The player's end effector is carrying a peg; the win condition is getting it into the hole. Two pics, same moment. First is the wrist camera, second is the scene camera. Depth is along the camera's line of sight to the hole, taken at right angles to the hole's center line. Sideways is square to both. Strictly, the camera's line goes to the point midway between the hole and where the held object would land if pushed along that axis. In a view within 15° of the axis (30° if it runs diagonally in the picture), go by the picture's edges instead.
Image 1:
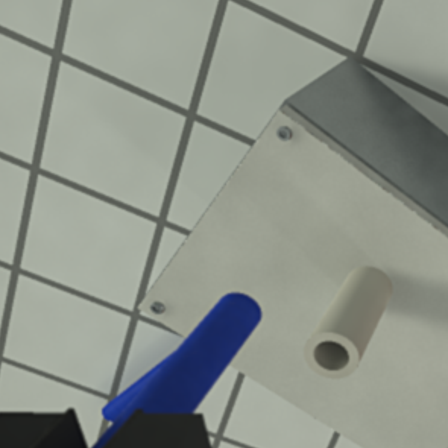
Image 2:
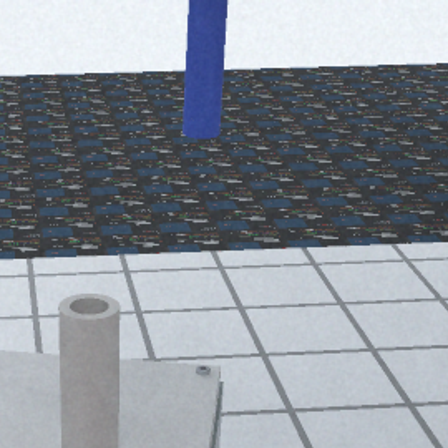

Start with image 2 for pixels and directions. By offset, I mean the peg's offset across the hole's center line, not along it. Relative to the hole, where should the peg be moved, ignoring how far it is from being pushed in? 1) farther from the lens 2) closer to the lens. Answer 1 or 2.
2
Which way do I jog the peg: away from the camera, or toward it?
toward
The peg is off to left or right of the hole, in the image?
Right
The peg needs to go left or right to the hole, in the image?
Left
